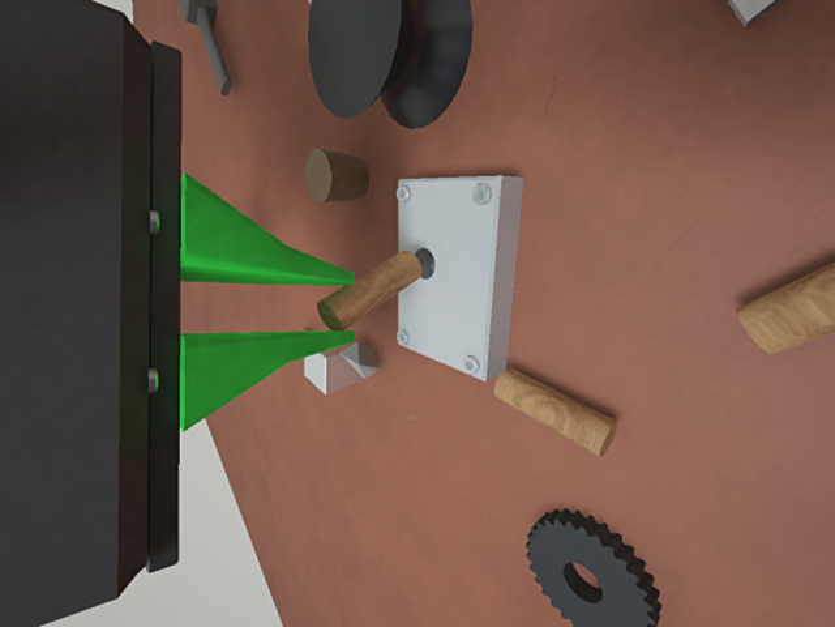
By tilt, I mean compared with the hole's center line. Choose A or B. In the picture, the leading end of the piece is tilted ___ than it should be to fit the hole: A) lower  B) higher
B
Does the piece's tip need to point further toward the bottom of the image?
Yes
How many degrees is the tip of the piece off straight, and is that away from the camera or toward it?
2°, toward the camera
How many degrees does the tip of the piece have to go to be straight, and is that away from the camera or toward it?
2°, away from the camera
